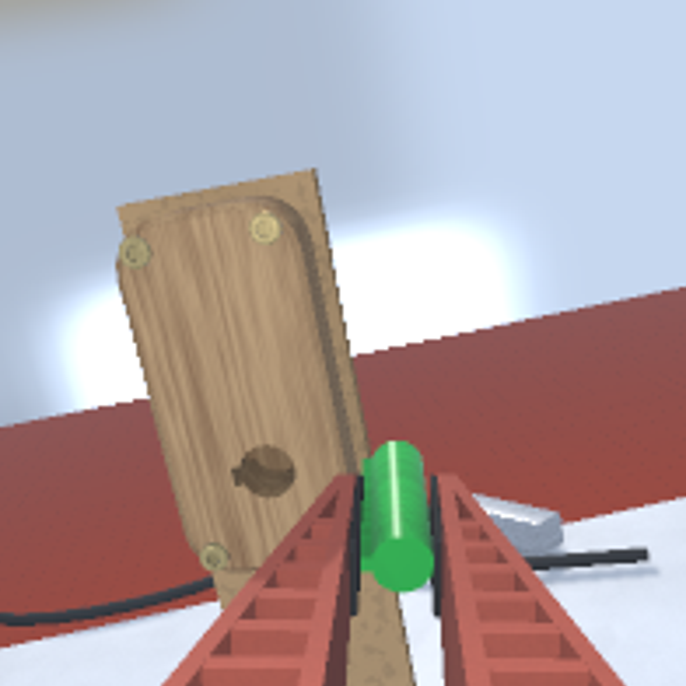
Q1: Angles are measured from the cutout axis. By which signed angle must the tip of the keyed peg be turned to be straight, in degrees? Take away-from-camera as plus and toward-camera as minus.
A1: +3.4°

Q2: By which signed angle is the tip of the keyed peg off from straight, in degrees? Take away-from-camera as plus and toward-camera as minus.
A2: -3.4°

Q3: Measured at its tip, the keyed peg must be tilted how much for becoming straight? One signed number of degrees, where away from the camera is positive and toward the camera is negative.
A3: +3.4°

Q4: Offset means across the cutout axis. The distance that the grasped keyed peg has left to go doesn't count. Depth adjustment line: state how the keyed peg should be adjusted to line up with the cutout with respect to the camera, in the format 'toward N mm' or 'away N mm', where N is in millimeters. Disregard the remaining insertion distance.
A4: away 9.8 mm

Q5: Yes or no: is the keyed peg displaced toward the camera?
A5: Yes

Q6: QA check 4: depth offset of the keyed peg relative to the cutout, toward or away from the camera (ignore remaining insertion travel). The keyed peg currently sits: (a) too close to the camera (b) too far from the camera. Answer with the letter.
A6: a

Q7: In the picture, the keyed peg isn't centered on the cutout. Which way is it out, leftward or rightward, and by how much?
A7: Rightward, 24.6 mm

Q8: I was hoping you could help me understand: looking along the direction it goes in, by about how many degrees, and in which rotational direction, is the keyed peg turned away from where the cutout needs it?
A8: 10.4° clockwise

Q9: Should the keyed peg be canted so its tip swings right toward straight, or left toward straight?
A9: Right
